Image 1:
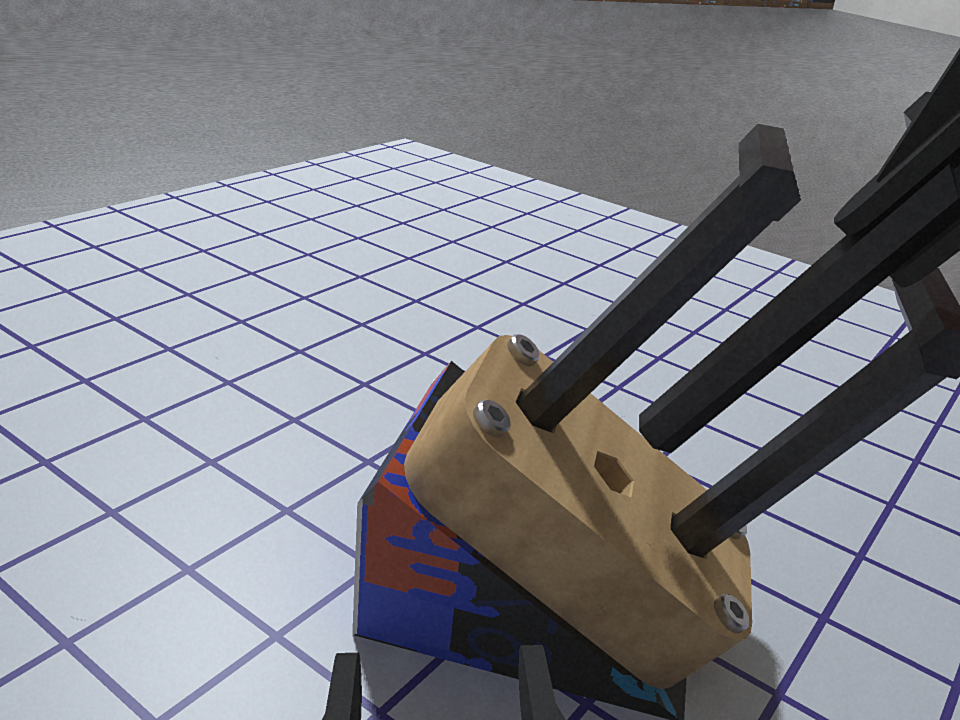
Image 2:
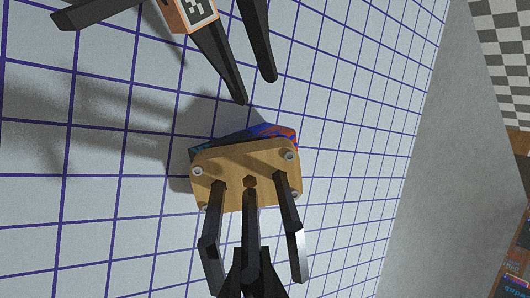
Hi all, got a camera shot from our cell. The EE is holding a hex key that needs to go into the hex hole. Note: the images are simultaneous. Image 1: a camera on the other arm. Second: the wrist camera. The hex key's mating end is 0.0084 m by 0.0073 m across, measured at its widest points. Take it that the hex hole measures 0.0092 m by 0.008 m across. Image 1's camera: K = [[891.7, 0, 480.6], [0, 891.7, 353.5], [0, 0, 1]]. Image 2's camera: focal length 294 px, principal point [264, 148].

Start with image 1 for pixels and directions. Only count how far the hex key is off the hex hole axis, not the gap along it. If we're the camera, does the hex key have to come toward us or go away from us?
toward us
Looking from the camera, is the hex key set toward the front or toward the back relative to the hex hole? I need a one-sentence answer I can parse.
It is set toward the back.
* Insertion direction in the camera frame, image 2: [-0.07, -0.35, 0.93]
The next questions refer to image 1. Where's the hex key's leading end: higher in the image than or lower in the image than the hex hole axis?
Higher
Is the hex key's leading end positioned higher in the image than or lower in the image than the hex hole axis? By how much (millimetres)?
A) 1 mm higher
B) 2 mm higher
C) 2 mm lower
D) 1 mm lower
A
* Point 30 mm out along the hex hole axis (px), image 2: [250, 210]
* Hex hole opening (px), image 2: [249, 181]
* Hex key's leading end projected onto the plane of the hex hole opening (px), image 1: [615, 467]
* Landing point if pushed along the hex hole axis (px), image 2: [249, 185]
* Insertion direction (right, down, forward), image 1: [-0.59, 0.64, 0.49]
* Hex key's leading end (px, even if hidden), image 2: [250, 193]
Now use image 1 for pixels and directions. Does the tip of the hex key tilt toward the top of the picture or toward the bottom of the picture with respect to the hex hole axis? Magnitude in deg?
0.6° up
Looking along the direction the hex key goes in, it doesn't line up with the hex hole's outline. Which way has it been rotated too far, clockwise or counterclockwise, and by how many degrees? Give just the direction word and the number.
counterclockwise 7.2
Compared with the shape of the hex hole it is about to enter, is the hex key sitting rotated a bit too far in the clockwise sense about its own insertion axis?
No
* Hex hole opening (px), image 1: [614, 473]
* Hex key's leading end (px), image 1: [652, 435]
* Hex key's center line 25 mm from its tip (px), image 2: [250, 220]
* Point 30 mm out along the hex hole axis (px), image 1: [742, 364]
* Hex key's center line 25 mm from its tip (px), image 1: [764, 341]
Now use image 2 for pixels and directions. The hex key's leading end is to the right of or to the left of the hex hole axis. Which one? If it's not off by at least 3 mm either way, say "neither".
neither
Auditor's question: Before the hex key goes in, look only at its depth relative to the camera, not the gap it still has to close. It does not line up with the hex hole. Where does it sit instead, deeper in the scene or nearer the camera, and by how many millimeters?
Deeper in the scene, 2 mm
